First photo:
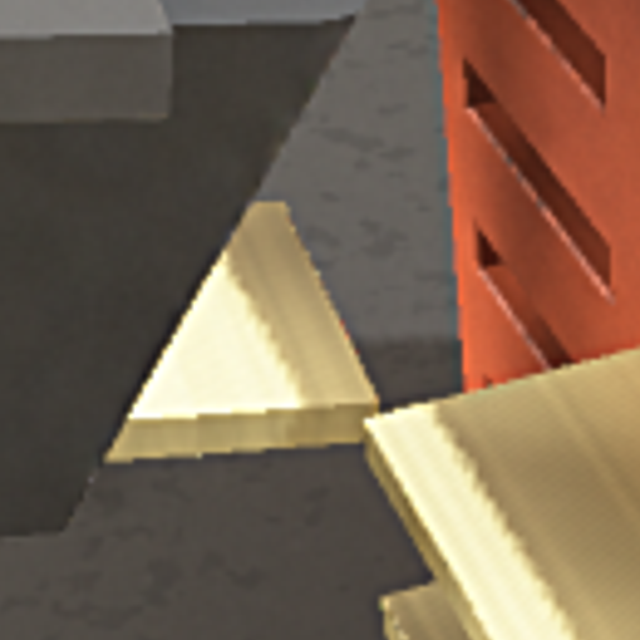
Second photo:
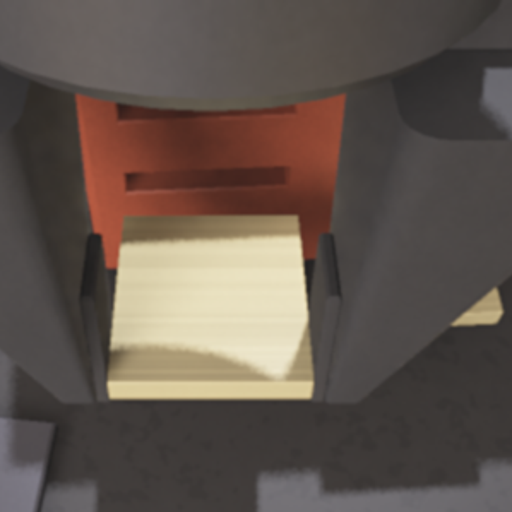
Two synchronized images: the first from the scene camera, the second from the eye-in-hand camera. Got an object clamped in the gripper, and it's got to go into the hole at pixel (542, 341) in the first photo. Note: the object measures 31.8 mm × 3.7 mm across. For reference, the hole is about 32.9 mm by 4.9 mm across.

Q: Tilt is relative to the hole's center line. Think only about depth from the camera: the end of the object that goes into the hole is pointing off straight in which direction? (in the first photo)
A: Away from the camera

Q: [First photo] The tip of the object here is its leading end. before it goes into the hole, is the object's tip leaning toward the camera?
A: no

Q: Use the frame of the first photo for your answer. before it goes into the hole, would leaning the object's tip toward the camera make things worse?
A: no

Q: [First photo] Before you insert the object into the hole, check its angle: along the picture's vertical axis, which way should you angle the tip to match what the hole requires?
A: Up

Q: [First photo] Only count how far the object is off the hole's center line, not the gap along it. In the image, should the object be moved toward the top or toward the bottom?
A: Bottom

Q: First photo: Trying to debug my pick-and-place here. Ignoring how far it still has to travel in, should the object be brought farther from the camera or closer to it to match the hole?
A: Farther

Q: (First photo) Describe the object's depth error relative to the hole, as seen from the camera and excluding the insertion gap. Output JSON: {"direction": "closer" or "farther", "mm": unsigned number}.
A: {"direction": "closer", "mm": 4.1}

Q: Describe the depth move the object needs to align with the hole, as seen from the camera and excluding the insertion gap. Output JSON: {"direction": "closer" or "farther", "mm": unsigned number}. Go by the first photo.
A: {"direction": "farther", "mm": 4.1}
